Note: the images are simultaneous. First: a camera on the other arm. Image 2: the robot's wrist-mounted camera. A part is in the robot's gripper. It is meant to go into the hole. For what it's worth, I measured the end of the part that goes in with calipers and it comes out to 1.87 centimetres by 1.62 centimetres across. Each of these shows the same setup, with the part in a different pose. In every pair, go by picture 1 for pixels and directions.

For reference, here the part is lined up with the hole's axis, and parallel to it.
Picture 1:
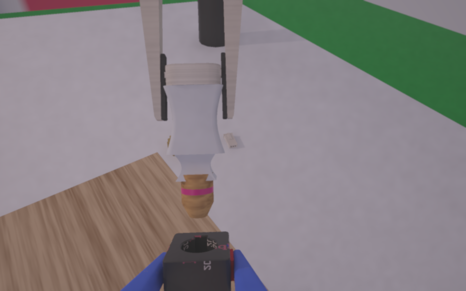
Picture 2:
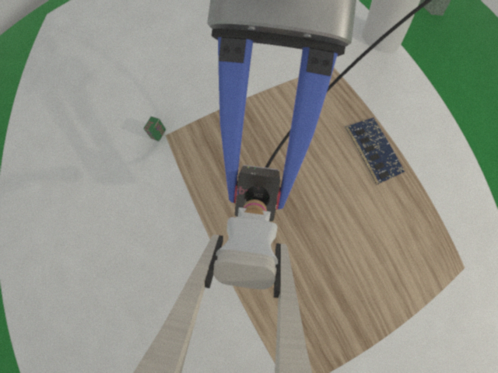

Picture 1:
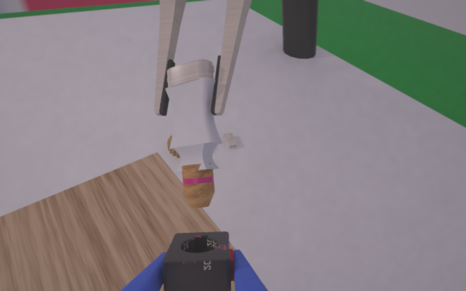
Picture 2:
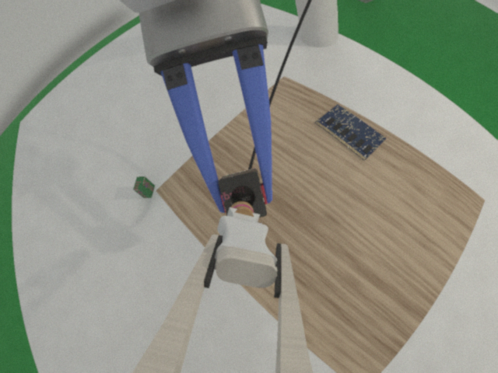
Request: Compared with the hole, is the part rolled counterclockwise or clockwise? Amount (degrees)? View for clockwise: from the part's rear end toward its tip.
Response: Clockwise, 29 degrees
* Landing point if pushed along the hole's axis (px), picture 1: (201, 242)
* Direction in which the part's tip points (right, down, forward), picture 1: [0.09, 0.99, -0.09]

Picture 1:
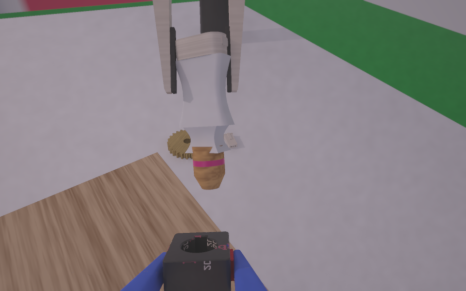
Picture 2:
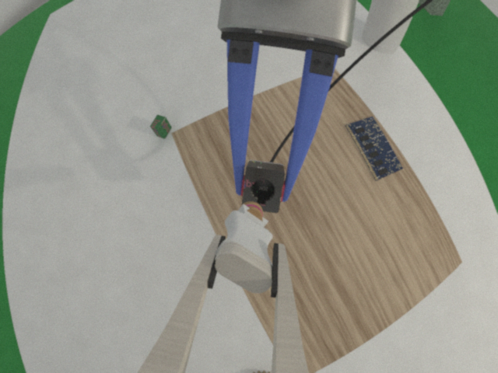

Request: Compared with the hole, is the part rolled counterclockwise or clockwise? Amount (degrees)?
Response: Clockwise, 30 degrees
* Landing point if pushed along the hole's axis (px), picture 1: (212, 241)
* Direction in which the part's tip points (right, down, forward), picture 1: [0.06, 0.99, 0.10]
